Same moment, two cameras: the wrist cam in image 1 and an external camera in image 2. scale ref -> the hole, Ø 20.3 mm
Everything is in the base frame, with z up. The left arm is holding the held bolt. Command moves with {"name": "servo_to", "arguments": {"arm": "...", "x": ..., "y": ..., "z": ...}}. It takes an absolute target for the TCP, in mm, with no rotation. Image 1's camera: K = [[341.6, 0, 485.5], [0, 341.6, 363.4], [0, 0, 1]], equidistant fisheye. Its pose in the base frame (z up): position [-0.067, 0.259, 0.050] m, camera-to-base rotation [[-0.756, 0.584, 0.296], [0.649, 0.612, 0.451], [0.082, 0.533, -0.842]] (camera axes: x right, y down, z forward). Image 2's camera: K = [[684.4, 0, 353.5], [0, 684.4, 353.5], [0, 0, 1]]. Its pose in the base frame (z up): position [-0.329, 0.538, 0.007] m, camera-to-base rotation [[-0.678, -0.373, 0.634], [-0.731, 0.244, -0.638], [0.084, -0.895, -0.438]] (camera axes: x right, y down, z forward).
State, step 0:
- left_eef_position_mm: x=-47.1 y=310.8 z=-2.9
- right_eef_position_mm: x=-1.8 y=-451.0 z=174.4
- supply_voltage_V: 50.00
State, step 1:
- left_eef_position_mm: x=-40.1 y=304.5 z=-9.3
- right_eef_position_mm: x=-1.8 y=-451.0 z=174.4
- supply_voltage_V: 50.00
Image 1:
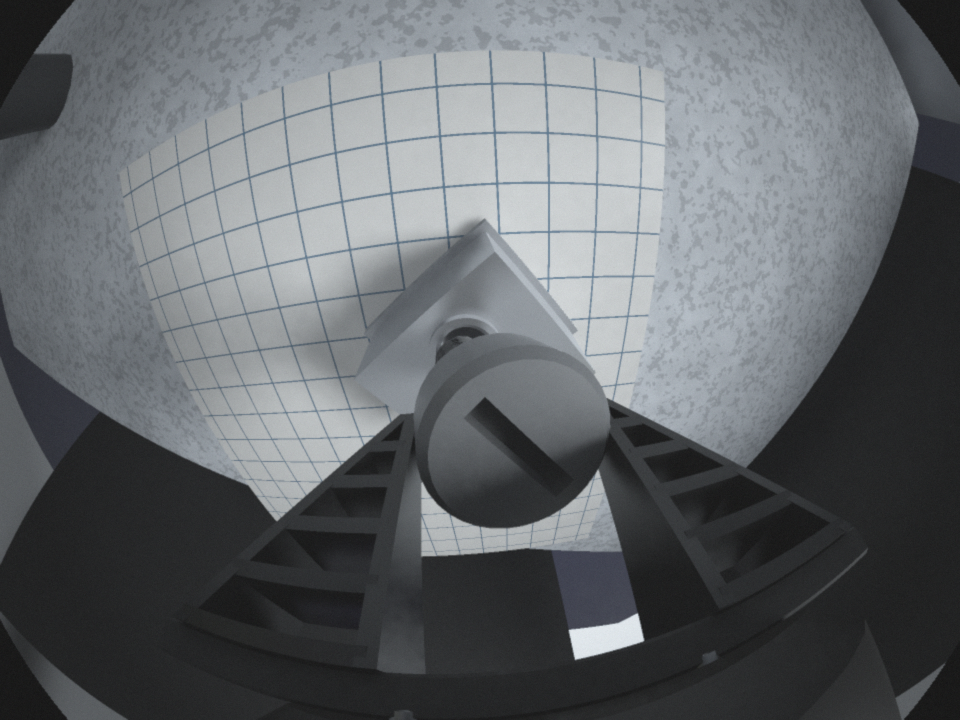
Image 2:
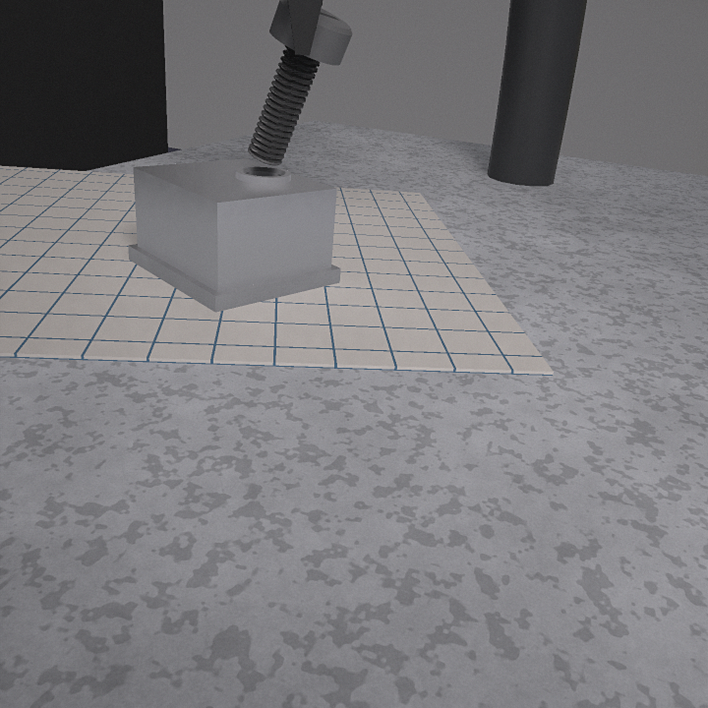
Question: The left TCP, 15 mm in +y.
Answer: {"name": "servo_to", "arguments": {"arm": "left", "x": -40.1, "y": 319.5, "z": -9.3}}
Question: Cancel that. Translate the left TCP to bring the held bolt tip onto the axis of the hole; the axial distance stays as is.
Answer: {"name": "servo_to", "arguments": {"arm": "left", "x": -41.9, "y": 306.1, "z": -9.3}}
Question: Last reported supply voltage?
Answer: 50.00 V
